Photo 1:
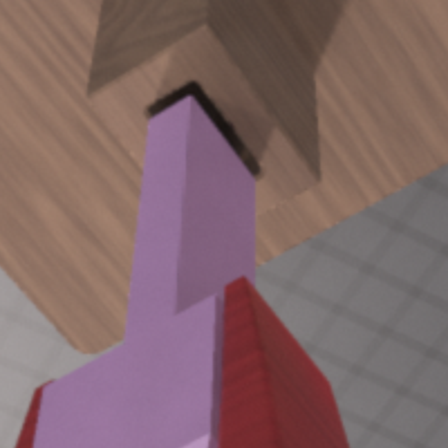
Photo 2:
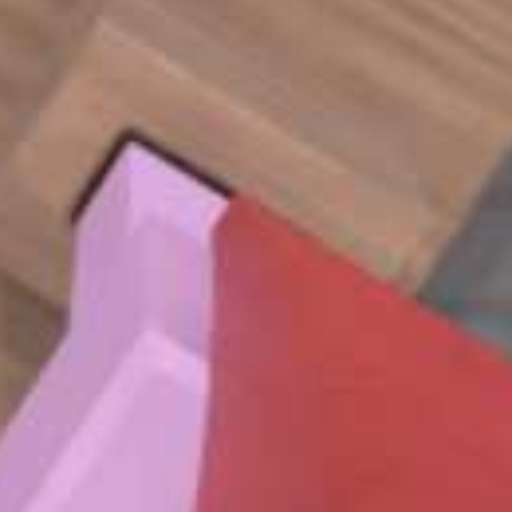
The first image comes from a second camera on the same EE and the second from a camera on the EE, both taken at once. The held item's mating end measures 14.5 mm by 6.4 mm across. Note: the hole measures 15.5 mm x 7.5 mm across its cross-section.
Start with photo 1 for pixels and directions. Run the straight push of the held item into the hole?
Yes. It's lined up and straight, so slide it straight in.
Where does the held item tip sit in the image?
(202, 151)
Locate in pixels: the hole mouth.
(205, 142)
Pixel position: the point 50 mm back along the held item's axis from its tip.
(188, 400)
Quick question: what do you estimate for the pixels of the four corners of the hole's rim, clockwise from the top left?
(145, 110), (194, 80), (264, 172), (215, 200)
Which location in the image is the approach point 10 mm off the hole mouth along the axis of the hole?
(203, 183)
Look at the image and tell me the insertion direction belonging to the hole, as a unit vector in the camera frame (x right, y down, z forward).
[0.00, -0.61, 0.79]
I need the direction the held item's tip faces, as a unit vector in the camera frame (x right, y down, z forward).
[0.00, -0.61, 0.80]
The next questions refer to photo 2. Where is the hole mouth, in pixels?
(194, 237)
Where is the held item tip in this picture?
(197, 239)
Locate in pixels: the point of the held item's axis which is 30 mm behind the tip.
(206, 367)
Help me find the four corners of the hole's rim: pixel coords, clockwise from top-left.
(125, 129), (323, 251), (263, 343), (65, 222)
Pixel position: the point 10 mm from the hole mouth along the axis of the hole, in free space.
(196, 274)
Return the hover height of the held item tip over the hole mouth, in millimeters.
2.0 mm
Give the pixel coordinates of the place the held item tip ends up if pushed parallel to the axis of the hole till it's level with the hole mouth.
(197, 232)
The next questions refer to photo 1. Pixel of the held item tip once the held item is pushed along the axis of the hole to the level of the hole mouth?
(203, 143)
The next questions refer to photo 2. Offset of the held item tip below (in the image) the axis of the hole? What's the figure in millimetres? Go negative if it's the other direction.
-0.3
